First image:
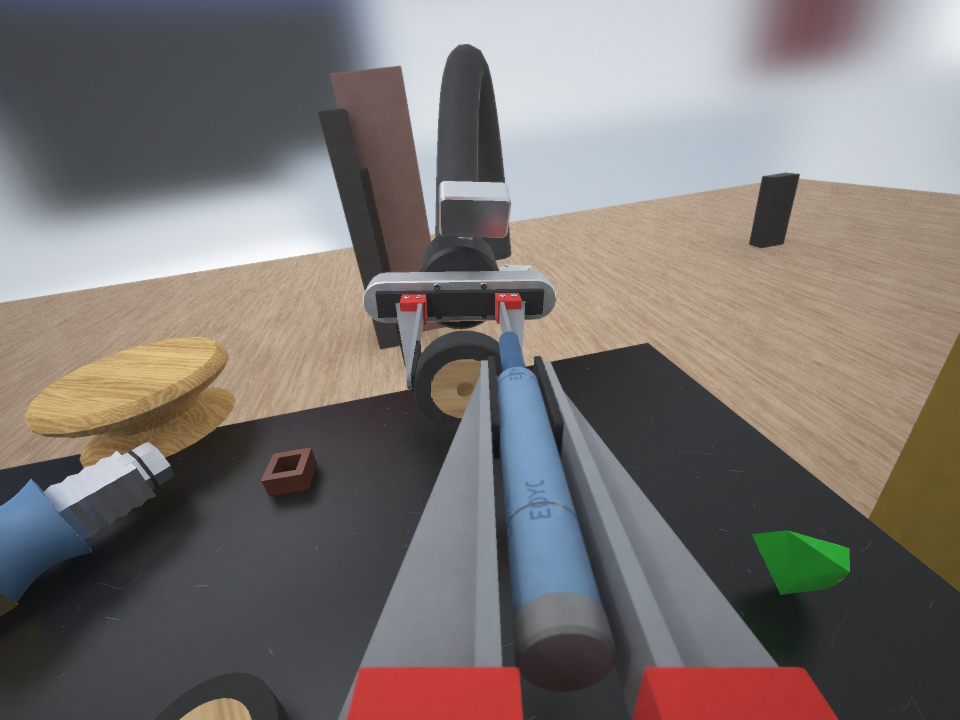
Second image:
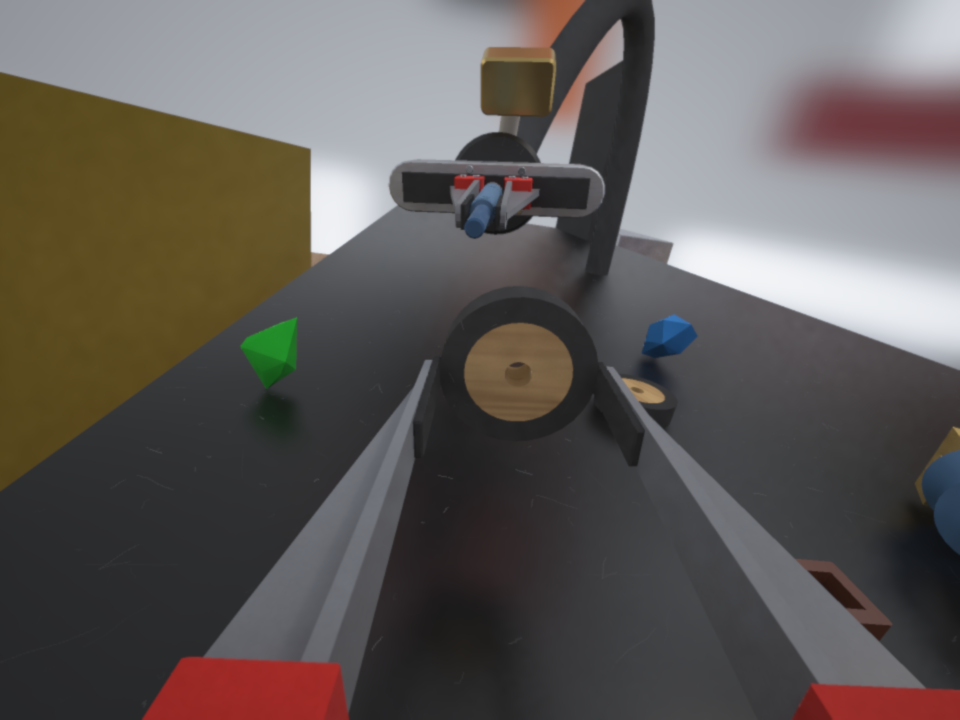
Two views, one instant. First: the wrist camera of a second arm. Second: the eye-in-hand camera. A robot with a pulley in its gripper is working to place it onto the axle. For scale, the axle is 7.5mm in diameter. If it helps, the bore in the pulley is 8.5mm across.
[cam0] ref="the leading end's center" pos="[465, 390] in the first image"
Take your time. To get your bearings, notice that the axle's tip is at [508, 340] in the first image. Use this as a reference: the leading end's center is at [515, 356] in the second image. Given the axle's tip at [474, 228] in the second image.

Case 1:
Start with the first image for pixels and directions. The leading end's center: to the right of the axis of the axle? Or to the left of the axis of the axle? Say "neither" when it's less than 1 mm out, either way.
left
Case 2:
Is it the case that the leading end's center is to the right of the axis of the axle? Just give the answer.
no
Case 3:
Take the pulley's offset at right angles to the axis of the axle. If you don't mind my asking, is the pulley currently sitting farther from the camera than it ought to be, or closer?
farther
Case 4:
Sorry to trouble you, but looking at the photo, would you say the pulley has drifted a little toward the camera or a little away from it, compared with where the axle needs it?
away
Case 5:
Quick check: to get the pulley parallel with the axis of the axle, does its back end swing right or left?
right
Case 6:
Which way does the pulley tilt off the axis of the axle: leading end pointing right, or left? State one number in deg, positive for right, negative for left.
3
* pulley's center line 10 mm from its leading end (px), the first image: [465, 379]
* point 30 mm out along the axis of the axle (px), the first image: [504, 316]
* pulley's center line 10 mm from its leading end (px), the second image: [517, 368]
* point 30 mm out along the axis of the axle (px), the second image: [464, 247]
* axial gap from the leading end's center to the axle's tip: 28.8 mm
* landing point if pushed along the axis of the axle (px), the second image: [516, 323]
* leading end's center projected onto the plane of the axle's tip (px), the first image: [463, 422]
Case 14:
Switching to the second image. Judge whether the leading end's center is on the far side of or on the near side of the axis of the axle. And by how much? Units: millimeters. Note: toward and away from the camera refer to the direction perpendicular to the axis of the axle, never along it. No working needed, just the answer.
far side, 33.9 mm
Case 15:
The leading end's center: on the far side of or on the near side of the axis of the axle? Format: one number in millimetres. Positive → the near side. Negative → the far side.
-33.9
